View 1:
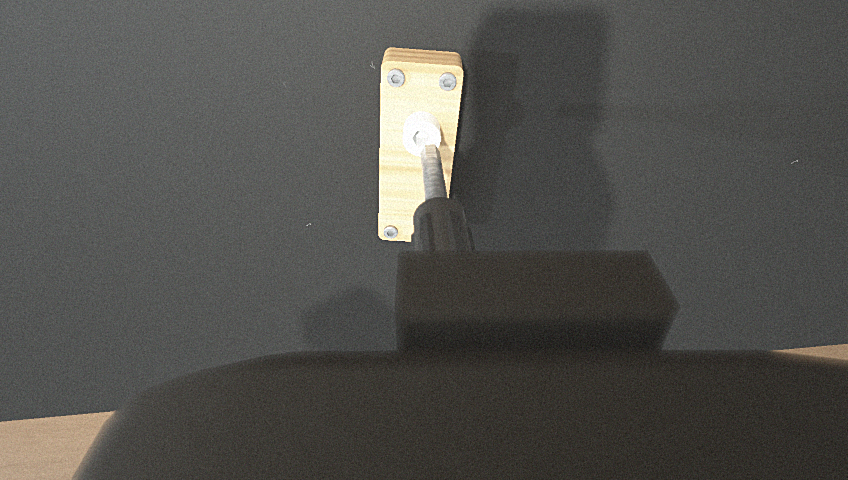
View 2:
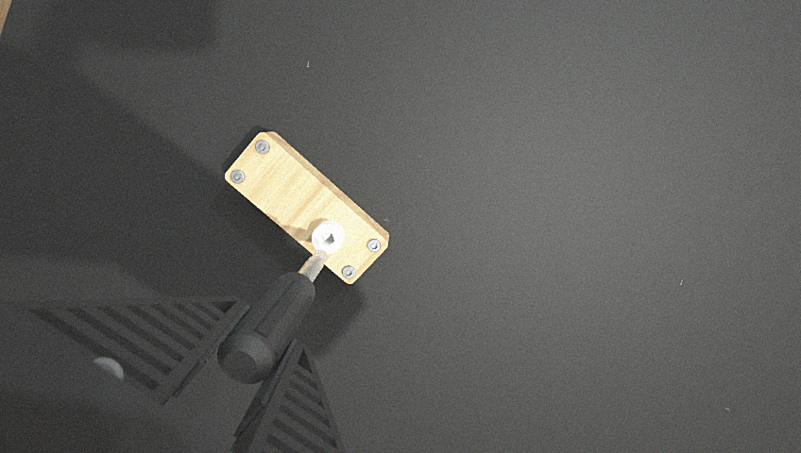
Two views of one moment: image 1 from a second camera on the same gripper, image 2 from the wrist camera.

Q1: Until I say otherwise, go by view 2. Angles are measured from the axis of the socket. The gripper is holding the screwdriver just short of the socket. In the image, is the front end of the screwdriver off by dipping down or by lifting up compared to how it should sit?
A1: up

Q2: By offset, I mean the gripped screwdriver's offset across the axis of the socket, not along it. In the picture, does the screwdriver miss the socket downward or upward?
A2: It misses downward in the picture.

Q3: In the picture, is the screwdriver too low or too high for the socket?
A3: It's too low in the picture.

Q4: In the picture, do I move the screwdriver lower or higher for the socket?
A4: Move it higher in the picture.

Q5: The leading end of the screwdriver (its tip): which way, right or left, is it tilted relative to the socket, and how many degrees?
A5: Right, 3°
